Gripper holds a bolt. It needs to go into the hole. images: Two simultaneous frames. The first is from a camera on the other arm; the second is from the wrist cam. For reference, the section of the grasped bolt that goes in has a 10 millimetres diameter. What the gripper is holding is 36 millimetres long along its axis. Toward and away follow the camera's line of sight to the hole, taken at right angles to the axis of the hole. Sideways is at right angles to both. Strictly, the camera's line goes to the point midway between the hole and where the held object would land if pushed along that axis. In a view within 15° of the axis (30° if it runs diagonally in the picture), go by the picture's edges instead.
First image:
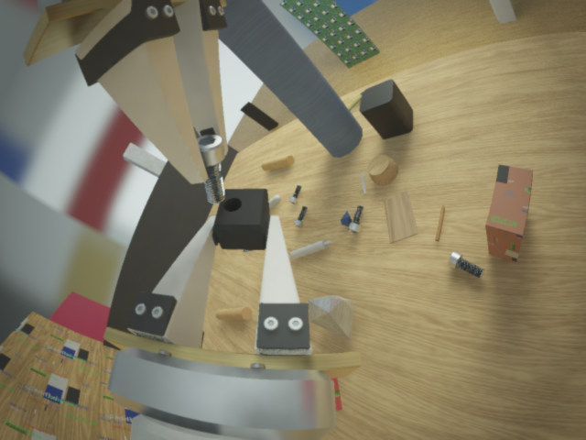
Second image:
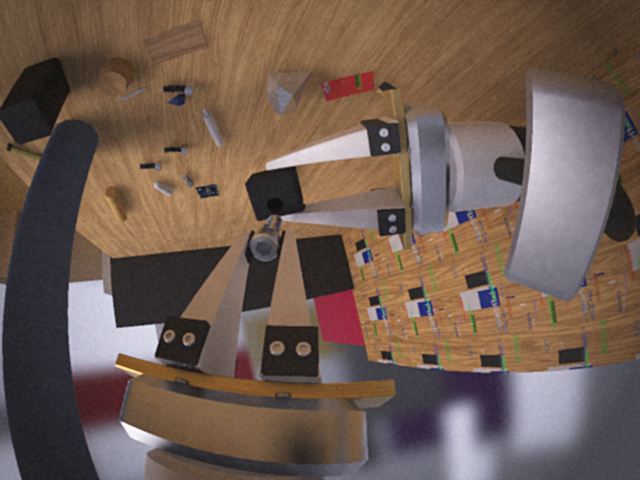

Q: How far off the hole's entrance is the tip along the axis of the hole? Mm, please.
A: 3 mm
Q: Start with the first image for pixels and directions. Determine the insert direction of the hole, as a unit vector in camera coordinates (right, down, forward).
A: [-0.01, 0.64, 0.77]
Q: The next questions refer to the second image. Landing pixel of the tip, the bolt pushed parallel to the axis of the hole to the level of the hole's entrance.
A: [275, 219]
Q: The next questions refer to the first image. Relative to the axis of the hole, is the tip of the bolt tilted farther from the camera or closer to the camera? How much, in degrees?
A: 0°
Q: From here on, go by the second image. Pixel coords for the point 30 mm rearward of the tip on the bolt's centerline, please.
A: [266, 242]
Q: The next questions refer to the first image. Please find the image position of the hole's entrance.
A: [232, 204]
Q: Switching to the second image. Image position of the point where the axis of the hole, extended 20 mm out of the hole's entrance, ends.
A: [271, 219]
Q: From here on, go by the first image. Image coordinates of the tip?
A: [216, 198]
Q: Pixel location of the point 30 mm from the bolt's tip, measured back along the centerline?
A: [208, 152]
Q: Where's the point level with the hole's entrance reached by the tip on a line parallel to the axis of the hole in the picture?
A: [217, 201]
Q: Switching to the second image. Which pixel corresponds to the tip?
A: [275, 221]
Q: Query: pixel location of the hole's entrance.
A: [275, 205]
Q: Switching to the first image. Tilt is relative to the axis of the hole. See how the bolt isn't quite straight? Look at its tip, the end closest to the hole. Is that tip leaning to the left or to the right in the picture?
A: Left
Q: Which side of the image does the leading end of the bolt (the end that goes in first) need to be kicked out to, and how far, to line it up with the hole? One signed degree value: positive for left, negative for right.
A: -6°
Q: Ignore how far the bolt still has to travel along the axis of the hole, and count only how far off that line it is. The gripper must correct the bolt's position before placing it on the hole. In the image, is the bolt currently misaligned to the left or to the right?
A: To the left
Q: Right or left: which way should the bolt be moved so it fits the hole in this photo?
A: right
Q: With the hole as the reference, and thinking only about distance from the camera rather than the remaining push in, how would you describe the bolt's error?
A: Further from the camera than the target
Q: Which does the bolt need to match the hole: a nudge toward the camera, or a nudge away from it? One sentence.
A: It needs a nudge toward the camera.
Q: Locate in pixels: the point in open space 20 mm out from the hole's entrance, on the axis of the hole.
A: [225, 176]
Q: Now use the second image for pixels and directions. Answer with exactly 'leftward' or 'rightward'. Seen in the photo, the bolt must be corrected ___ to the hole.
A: leftward
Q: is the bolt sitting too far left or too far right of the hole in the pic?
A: too far right
